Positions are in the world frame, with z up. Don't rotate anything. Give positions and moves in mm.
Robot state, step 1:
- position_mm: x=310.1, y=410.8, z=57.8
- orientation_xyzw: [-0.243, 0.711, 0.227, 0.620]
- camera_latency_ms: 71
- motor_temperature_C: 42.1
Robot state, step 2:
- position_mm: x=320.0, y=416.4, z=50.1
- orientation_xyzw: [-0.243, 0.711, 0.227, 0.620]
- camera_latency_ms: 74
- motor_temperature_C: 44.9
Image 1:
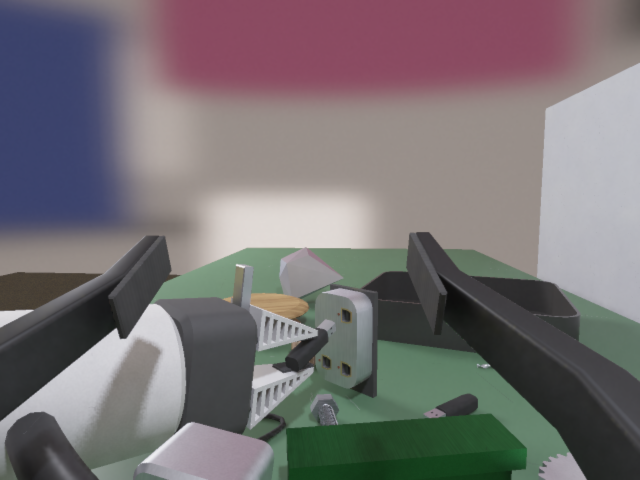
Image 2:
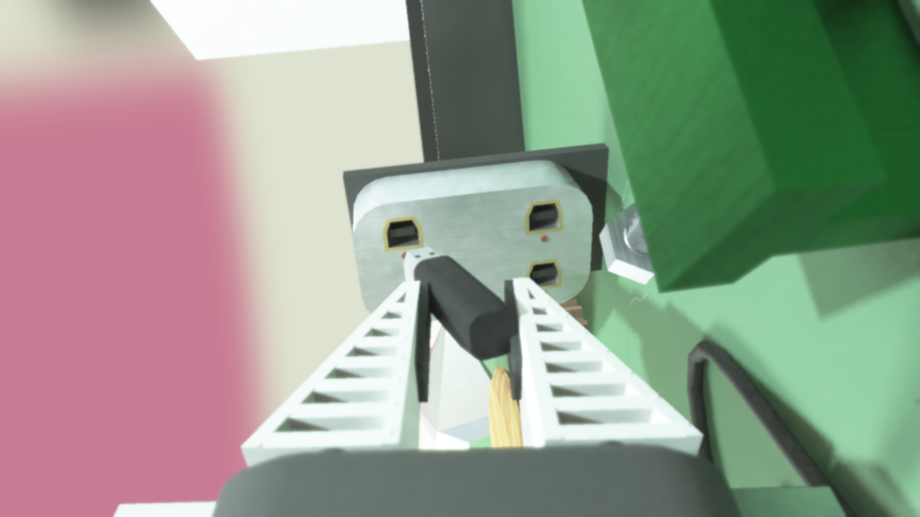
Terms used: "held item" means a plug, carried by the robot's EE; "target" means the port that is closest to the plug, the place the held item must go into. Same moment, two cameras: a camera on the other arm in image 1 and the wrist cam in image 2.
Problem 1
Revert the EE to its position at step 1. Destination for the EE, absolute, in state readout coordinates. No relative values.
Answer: x=310.1, y=410.8, z=57.8
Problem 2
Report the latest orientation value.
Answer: [-0.243, 0.711, 0.227, 0.620]
